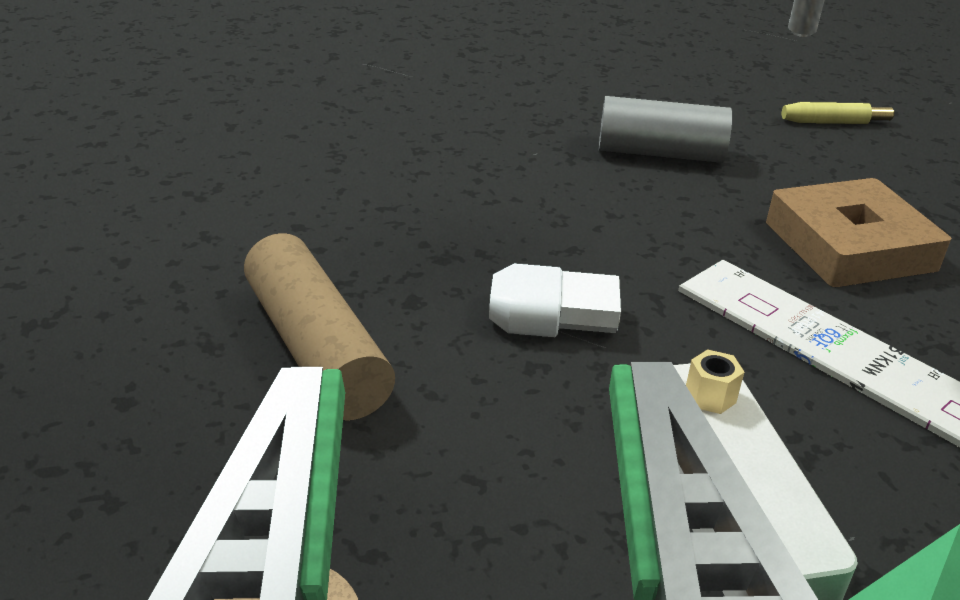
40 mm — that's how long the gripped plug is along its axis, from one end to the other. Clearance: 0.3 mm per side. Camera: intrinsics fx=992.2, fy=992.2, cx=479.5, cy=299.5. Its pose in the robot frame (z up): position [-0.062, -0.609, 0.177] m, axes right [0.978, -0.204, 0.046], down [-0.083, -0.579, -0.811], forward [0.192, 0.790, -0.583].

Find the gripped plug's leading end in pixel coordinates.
(801, 32)
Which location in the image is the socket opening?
(717, 365)
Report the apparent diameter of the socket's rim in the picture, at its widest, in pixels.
25 px
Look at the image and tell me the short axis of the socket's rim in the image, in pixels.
15 px
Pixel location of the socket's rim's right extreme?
(730, 368)
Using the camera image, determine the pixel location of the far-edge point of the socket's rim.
(719, 358)
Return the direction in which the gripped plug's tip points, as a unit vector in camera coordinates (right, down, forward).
[-0.03, 0.77, 0.64]
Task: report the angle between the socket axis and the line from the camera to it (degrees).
53°
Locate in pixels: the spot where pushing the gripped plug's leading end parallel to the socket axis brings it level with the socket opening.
(720, 366)
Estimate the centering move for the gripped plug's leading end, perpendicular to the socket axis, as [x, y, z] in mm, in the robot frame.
[-0.5, 0.5, 0.0]
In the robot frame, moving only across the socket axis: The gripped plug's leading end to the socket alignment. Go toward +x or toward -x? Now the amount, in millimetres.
-x, 0.5 mm
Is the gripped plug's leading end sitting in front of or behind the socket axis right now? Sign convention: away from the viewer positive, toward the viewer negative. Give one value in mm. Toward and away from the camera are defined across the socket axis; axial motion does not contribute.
-0.2
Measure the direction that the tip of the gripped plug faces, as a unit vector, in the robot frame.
[0.03, 0.07, -1.00]
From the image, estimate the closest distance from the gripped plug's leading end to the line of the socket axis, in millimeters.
0.7 mm
